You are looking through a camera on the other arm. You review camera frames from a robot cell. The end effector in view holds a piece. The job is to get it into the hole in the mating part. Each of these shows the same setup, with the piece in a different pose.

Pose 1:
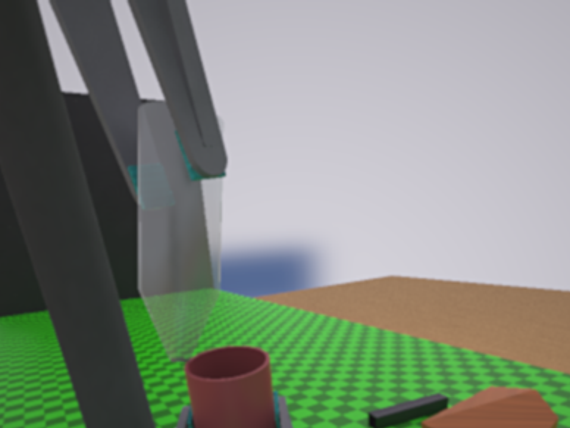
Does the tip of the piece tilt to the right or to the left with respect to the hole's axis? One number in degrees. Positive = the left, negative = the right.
10
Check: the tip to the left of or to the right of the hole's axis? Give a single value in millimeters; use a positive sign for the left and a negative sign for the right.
16
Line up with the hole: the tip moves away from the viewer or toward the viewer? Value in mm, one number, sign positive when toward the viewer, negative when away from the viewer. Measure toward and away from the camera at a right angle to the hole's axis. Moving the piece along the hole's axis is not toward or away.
6
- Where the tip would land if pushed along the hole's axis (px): (180, 362)

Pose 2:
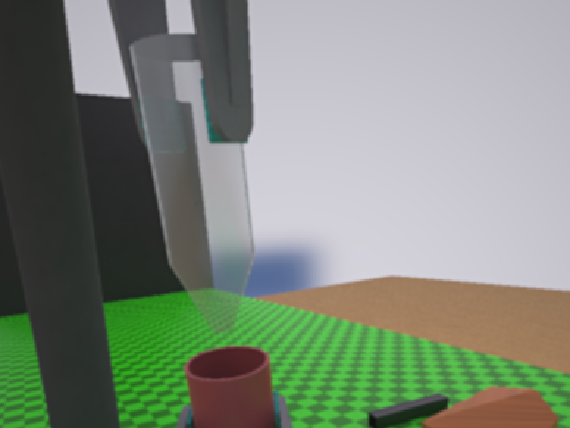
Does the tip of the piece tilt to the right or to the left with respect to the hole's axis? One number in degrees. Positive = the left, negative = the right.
0
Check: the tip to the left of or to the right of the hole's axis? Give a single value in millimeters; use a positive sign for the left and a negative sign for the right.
0
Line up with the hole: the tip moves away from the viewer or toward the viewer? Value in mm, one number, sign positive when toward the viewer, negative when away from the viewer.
0
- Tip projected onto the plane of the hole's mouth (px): (227, 361)

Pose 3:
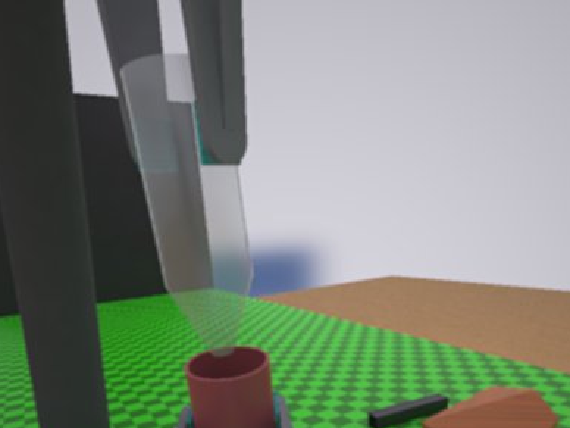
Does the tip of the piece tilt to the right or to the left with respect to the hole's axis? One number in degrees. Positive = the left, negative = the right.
-2
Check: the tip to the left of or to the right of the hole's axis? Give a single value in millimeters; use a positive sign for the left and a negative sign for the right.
1
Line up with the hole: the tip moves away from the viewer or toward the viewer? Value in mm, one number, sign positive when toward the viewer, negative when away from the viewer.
-8
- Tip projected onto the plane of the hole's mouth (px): (225, 371)

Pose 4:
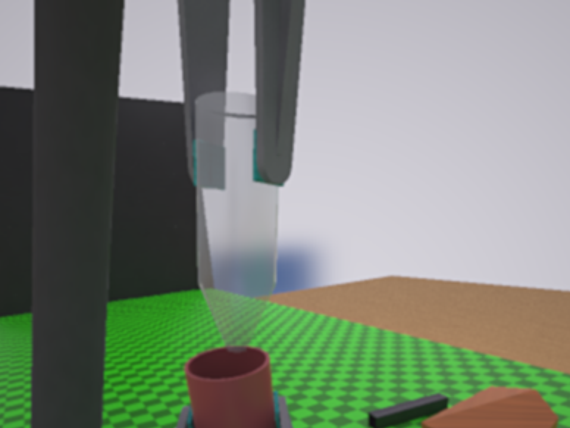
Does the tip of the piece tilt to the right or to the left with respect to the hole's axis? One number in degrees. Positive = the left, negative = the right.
8
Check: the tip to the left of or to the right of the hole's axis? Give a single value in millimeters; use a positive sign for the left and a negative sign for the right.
-4
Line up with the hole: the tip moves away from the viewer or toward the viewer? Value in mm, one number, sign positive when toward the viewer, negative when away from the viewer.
6
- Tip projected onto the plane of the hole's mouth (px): (237, 353)

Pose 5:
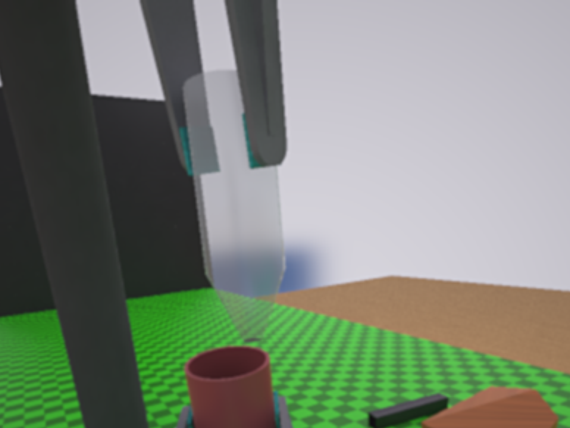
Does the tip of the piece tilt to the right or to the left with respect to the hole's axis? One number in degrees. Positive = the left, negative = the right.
1
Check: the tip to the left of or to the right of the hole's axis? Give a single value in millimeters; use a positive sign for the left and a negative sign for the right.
-10
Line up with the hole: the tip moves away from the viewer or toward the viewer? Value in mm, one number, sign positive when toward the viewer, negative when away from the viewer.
1
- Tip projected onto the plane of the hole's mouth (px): (255, 356)
